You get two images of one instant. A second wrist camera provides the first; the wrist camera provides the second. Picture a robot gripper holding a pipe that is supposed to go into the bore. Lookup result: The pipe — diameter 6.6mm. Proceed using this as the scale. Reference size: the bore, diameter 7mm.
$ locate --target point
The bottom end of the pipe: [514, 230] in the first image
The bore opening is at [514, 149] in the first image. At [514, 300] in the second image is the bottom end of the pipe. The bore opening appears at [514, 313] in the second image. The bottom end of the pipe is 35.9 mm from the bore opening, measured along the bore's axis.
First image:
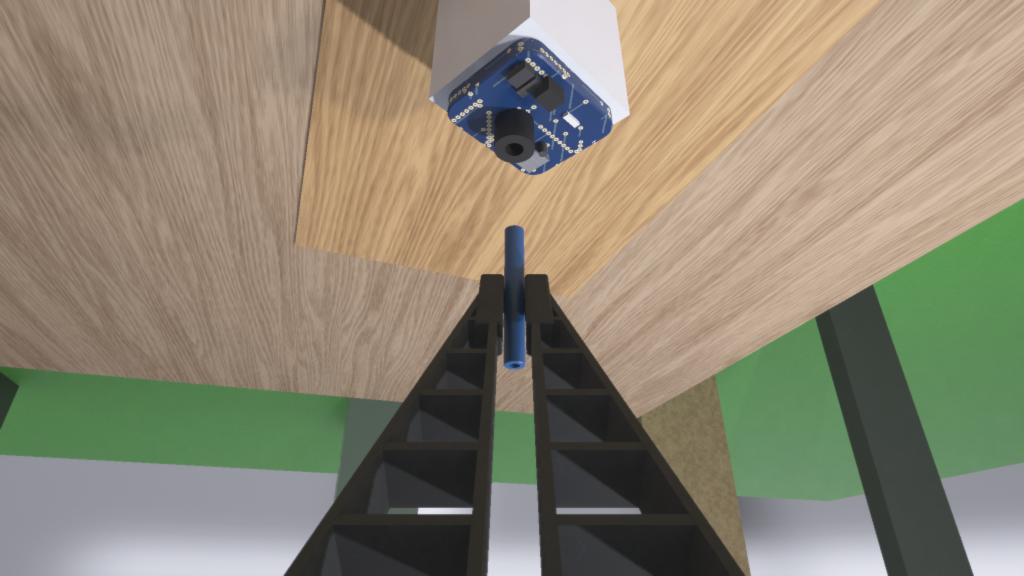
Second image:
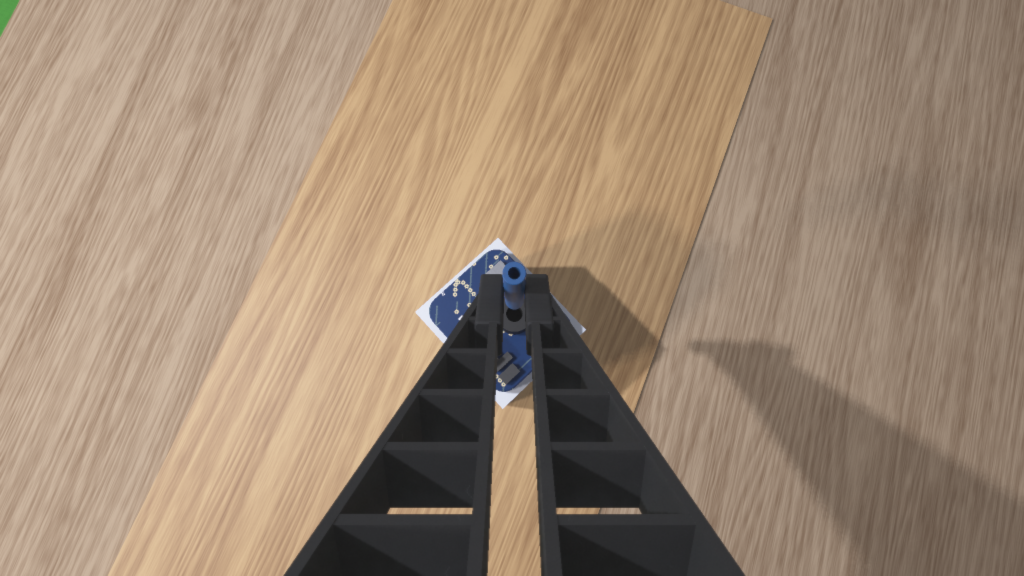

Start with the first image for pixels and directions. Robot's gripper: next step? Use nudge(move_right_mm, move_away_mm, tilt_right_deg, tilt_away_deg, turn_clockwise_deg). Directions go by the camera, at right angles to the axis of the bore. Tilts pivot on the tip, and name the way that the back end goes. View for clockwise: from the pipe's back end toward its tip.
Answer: nudge(0.0, 0.0, 0, 0, 0)

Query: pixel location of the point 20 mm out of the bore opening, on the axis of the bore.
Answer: [514, 193]

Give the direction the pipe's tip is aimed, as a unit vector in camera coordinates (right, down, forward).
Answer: [0.00, -0.87, 0.49]

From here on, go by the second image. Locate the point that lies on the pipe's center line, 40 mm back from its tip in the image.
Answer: [514, 278]

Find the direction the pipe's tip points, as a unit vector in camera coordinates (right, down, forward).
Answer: [0.00, 0.19, 0.98]

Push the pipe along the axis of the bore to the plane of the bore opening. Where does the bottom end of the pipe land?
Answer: [514, 313]

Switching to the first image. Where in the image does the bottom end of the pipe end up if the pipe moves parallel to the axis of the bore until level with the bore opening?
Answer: [514, 149]
